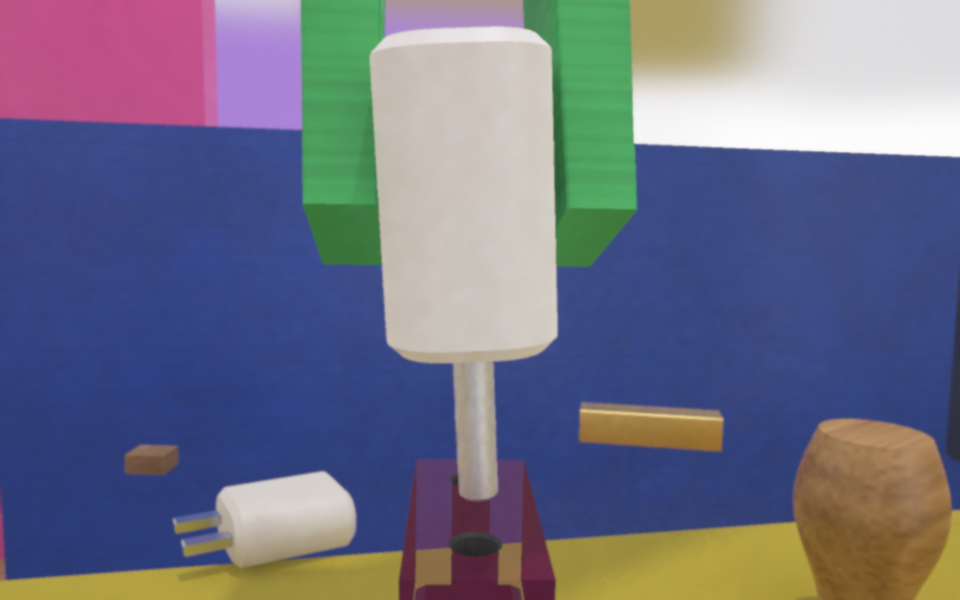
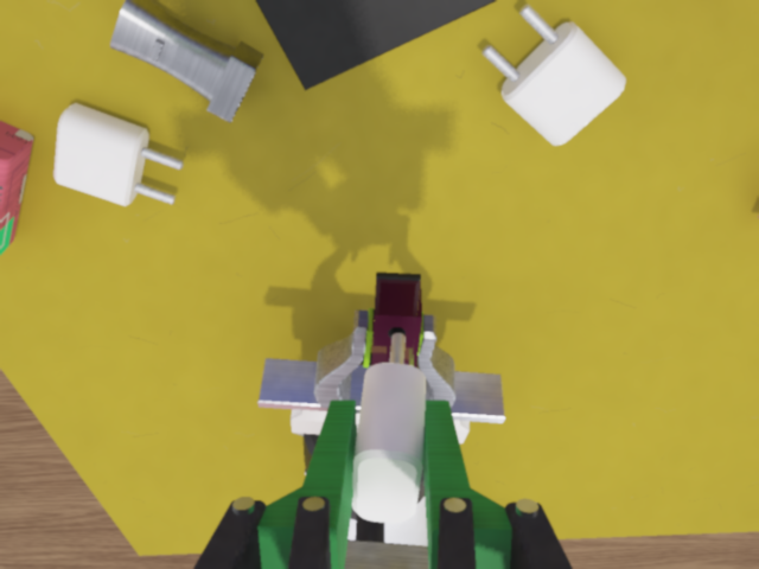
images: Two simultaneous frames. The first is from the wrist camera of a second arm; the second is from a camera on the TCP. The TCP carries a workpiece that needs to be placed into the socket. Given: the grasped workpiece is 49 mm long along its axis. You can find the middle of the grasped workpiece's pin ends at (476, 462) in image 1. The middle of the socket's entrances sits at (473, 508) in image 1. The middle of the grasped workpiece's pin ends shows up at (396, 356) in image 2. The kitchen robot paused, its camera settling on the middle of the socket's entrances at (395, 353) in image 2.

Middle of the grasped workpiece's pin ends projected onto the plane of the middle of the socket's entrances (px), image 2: (397, 346)
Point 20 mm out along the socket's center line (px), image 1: (476, 347)
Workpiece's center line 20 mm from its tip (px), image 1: (470, 307)

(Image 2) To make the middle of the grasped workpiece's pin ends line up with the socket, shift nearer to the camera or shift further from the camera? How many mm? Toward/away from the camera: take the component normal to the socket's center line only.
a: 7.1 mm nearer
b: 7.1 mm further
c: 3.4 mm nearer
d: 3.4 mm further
d

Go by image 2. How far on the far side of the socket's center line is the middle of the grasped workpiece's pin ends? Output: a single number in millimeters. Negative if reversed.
-3.4
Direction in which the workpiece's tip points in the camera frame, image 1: [0.04, 0.98, 0.17]

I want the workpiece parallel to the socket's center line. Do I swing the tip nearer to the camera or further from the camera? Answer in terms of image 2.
Further

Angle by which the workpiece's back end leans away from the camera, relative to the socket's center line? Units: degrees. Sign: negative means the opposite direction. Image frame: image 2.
+2
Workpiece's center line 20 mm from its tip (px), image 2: (392, 405)
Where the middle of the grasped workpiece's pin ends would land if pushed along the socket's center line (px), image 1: (475, 497)

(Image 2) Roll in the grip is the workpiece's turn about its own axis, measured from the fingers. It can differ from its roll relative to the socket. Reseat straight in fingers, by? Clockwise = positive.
-4°

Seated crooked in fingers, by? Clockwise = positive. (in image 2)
+4°

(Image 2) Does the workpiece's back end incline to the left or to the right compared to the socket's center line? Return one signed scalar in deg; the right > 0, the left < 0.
-3

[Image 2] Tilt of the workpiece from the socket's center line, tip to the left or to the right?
Right
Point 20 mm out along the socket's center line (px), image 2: (394, 399)
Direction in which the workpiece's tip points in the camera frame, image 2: [0.09, -0.66, 0.74]

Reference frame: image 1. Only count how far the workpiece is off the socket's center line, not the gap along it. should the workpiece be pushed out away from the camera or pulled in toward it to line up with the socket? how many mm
pulled in toward the camera, 3.4 mm
